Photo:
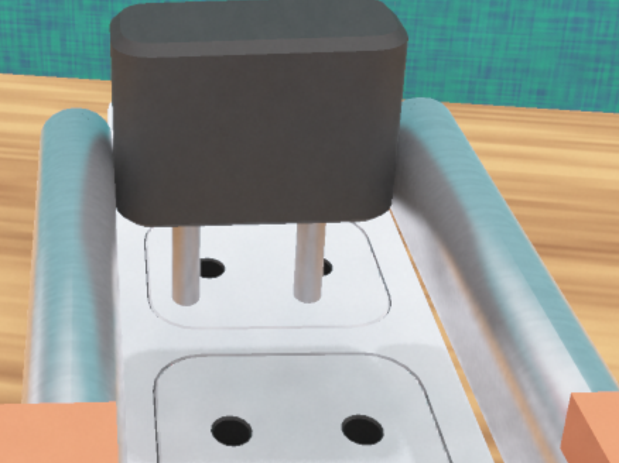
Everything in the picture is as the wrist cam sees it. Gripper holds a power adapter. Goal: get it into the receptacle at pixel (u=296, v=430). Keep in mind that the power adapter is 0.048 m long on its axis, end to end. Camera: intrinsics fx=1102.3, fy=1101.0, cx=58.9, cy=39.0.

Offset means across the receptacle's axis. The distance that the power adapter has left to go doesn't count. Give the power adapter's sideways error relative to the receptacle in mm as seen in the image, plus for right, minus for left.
-8 mm

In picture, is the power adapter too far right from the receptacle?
No

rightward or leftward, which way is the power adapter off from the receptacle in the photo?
leftward

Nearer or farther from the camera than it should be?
farther

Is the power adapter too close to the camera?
No.

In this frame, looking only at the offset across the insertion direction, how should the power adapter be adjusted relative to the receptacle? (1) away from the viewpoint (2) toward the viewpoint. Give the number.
2
